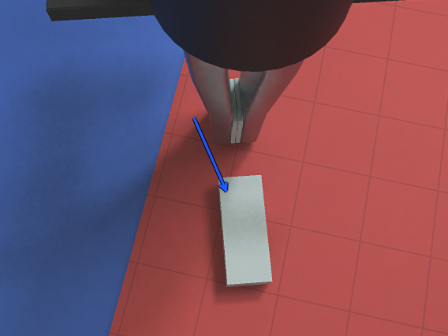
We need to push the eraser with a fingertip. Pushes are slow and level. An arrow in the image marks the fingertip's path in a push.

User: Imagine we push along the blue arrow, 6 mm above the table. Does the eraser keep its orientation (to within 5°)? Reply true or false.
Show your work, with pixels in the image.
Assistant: The push goes from (194, 118) to (225, 190).
In the image, it goes mostly down.
The center of mass is at (243, 230).
The push's line passes through the center of mass.
Pushing down, through the center of mass, slides it with almost no turn.
Answer: true
